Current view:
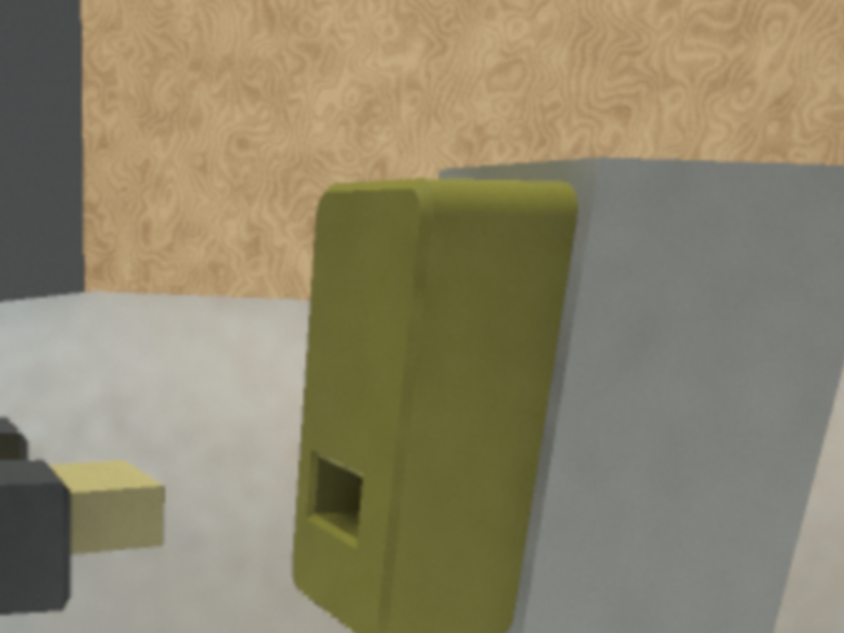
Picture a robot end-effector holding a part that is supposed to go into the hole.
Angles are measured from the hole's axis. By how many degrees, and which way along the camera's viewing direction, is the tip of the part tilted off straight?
5° away from the camera

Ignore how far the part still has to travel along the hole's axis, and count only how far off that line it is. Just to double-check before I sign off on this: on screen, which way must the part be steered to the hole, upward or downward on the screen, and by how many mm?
Downward, 1 mm
